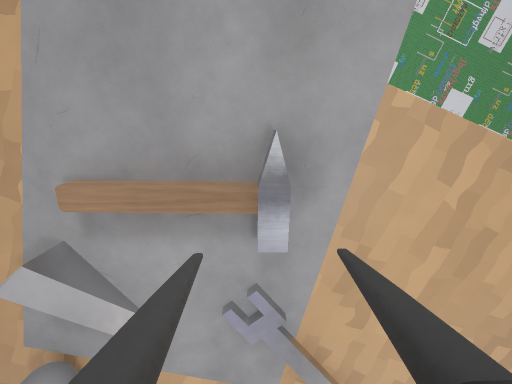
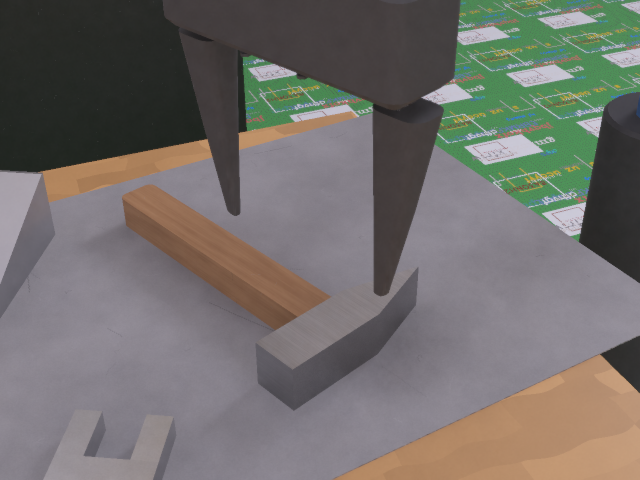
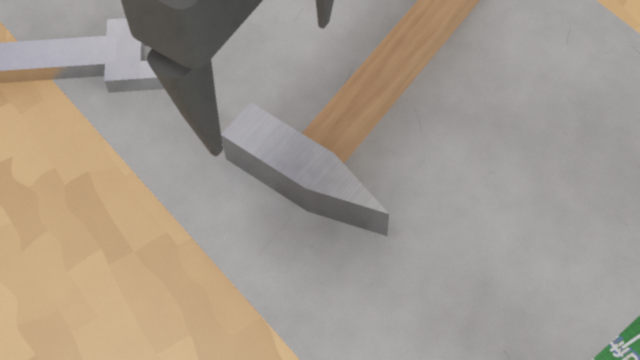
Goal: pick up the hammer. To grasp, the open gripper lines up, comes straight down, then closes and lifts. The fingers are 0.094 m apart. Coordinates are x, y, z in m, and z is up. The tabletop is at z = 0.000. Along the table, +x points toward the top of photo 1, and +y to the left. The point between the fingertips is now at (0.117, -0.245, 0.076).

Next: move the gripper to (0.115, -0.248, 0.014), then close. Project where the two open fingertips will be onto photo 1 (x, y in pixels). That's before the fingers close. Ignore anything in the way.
(220, 222) and (318, 219)

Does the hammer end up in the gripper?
Yes
